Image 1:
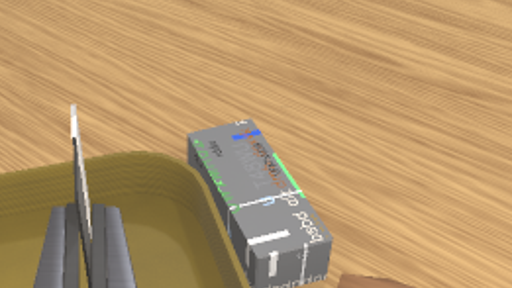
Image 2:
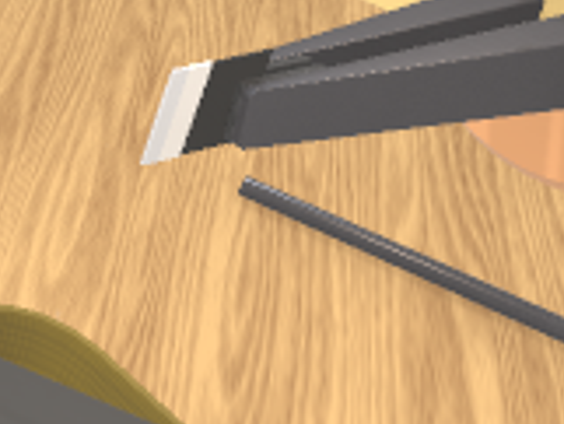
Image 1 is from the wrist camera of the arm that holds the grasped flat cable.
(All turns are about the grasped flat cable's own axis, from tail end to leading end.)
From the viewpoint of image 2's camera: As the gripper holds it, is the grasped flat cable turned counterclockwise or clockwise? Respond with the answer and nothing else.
Clockwise
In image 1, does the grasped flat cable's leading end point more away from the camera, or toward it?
Away
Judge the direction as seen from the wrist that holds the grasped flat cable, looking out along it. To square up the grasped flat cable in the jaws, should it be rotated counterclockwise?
No
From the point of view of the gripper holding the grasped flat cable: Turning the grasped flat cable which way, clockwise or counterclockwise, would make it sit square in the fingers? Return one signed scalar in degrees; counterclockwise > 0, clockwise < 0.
-6
